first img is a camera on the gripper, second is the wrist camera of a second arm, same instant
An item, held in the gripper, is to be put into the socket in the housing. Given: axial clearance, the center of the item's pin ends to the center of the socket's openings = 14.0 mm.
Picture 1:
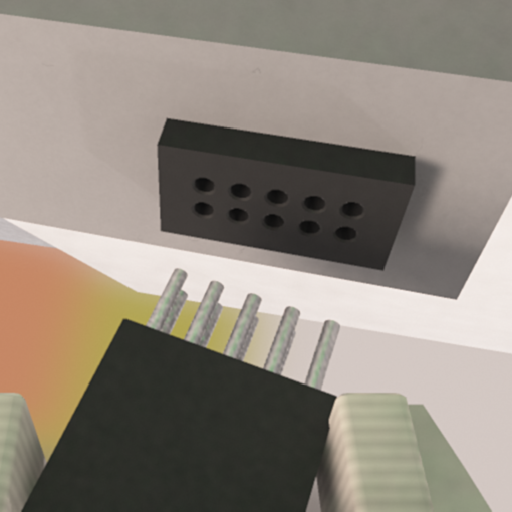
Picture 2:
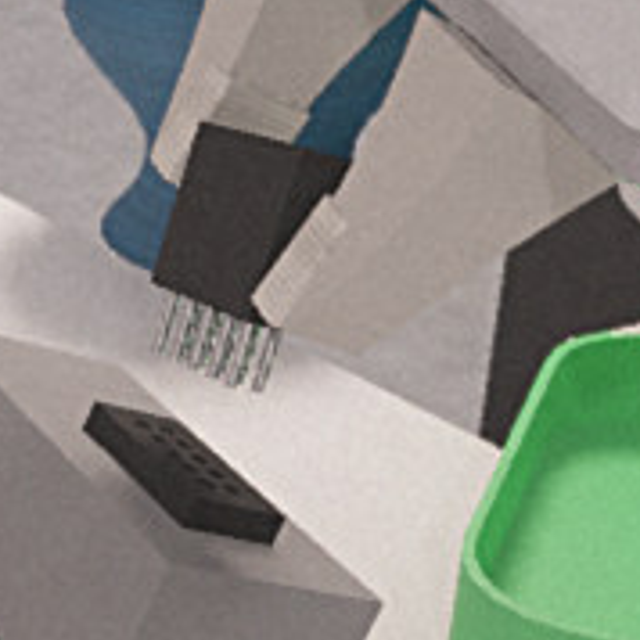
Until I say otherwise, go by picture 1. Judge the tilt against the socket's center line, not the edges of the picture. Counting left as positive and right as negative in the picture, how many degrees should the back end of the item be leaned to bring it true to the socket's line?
-10°
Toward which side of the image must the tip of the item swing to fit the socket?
Left
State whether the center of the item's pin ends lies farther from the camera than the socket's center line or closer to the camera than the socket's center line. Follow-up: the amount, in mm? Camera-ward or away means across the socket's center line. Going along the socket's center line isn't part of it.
3.8 mm farther
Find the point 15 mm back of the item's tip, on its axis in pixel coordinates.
(211, 410)
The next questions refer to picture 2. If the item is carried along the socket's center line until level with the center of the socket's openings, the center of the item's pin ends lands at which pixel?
(167, 450)
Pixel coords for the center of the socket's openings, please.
(188, 456)
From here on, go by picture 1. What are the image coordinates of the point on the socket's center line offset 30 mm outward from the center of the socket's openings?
(237, 409)
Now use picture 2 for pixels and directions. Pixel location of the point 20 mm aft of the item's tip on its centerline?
(244, 247)
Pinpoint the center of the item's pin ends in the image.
(205, 371)
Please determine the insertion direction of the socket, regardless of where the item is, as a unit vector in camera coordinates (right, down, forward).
[-0.37, 0.87, 0.34]
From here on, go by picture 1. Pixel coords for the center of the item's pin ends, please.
(253, 308)
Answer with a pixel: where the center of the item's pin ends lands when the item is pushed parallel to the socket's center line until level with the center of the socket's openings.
(268, 227)
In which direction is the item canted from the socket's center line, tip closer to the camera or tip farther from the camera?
closer
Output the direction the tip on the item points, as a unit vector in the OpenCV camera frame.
[0.38, -0.72, 0.57]
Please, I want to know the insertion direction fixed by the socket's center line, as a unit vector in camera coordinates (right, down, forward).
[0.23, -0.74, 0.64]
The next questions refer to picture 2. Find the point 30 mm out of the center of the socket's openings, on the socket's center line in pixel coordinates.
(270, 285)
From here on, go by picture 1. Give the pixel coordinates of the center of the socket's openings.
(275, 210)
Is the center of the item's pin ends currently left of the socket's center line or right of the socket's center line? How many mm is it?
0.5 mm left
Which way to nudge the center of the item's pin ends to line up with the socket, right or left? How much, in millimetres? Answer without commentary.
0.5 mm right
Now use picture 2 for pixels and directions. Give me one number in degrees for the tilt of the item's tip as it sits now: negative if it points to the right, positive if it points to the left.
-8°
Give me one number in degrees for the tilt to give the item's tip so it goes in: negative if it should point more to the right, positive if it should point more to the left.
+8°
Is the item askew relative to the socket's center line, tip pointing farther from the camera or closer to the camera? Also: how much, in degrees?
6 degrees closer
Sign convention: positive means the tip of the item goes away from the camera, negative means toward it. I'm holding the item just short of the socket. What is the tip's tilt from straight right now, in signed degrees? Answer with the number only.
-6
